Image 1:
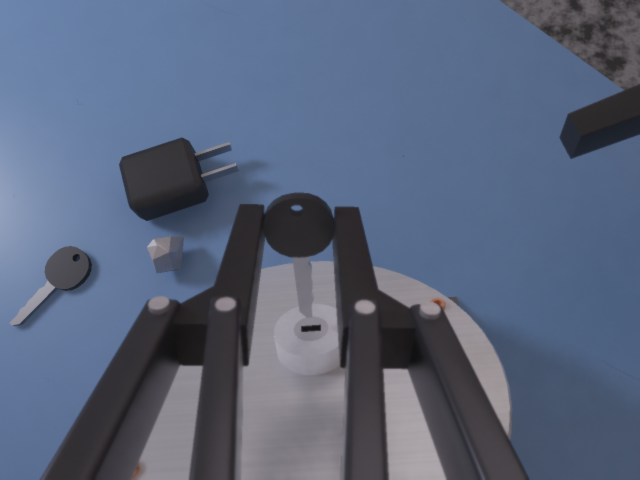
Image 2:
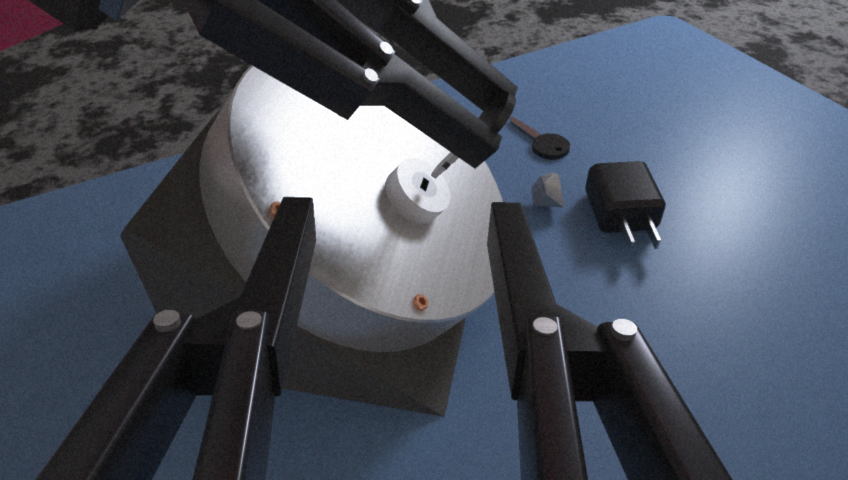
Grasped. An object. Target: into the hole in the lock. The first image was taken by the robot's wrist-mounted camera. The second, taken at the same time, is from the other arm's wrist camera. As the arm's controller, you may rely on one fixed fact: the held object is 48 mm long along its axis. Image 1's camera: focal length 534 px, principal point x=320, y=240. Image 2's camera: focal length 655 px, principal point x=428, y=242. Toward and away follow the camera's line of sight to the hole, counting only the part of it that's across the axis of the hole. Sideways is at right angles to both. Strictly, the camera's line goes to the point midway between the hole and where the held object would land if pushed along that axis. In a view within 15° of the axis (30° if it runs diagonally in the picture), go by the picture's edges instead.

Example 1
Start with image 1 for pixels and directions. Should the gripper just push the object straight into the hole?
Yes. It's lined up and straight, so guide it straight in.
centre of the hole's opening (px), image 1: x=311, y=328
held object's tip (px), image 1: x=309, y=315
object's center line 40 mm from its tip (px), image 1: x=297, y=217
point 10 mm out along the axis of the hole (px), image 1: x=308, y=307
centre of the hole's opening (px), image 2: x=424, y=184
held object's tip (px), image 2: x=433, y=175
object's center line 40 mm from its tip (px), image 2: x=497, y=114
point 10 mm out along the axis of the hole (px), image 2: x=439, y=170
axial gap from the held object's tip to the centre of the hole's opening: 6 mm
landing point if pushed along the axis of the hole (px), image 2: x=424, y=184
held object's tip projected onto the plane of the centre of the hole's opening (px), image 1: x=311, y=328
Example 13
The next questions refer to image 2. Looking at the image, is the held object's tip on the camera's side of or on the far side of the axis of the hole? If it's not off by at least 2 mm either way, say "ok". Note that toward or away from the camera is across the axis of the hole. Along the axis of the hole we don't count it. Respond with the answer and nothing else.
ok
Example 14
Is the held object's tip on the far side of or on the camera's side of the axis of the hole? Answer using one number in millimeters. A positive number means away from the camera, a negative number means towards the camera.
0
